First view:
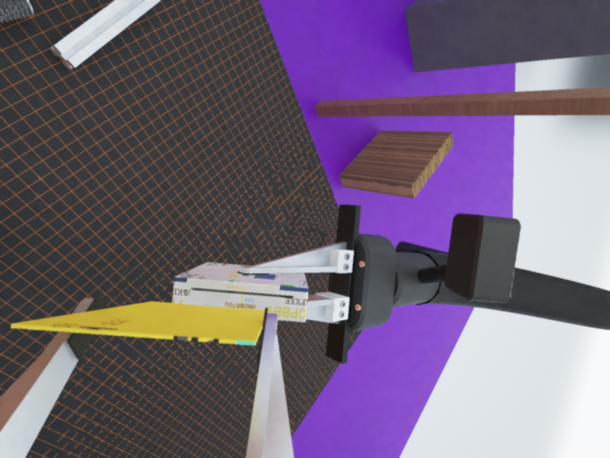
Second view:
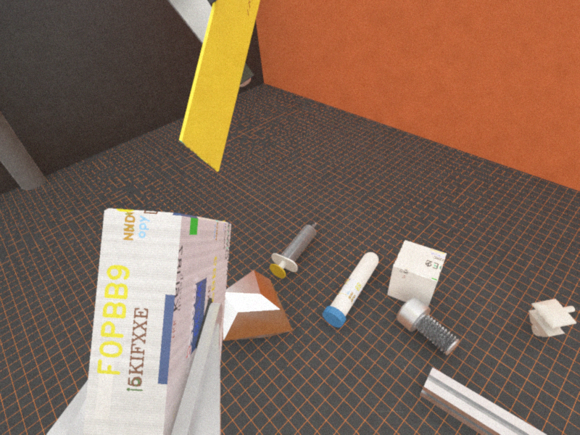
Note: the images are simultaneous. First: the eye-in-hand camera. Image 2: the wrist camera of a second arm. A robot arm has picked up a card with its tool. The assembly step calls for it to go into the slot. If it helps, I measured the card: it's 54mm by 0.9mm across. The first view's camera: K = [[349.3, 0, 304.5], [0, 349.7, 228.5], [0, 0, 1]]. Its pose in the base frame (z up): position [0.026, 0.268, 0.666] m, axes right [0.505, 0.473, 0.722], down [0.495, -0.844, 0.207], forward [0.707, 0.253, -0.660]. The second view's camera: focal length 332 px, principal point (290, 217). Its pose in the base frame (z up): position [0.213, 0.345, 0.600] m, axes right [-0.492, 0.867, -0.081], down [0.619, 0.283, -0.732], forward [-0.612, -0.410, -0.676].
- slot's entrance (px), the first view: (242, 293)
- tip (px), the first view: (210, 306)
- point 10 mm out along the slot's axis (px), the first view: (239, 296)
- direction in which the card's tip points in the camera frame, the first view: [-0.07, 0.15, 0.99]
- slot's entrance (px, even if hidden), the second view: (198, 218)
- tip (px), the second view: (202, 159)
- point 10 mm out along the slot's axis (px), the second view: (200, 189)
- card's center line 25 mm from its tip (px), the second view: (218, 96)
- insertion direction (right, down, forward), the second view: [-0.07, 1.00, -0.05]
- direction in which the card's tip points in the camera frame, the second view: [-0.23, 0.97, -0.04]
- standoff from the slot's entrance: 23 mm
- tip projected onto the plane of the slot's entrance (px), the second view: (198, 219)
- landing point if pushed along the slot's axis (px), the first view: (220, 296)
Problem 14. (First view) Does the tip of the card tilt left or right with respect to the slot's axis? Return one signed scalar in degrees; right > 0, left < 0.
-2
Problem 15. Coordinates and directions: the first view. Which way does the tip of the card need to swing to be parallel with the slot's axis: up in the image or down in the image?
up
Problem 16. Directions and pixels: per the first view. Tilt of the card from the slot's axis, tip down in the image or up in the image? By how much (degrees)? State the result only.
9 degrees down
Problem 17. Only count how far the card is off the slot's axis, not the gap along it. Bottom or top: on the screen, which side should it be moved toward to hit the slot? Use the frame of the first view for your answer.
top
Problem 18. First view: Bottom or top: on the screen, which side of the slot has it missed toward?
bottom
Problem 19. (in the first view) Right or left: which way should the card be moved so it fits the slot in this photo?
right
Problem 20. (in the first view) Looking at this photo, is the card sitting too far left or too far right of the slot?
It's sitting too far left.
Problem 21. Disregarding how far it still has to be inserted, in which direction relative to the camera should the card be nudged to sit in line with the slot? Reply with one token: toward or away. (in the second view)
toward
